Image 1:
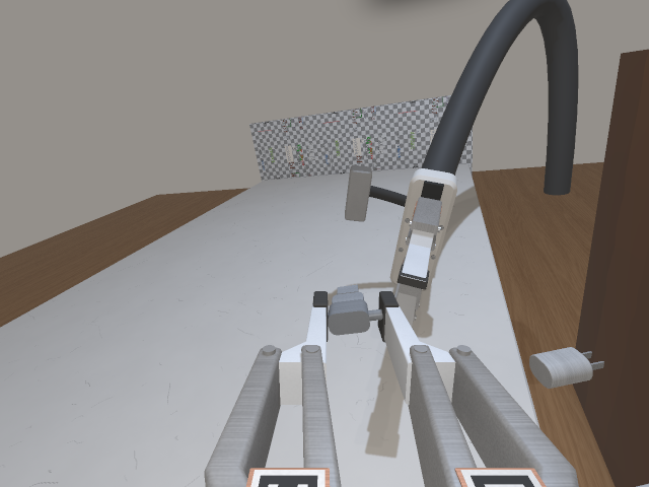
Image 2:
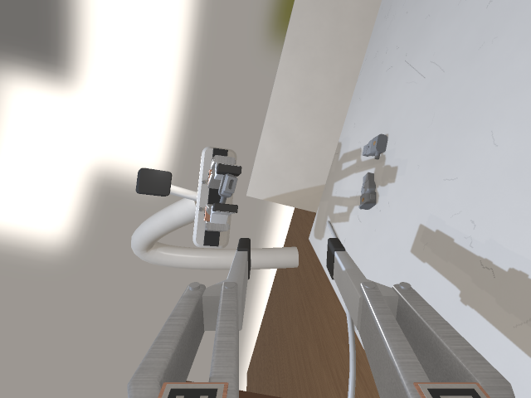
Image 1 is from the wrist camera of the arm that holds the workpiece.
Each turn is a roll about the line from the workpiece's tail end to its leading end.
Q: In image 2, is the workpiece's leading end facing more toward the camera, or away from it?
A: Toward
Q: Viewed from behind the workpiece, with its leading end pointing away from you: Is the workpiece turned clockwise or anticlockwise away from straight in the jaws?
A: Anticlockwise
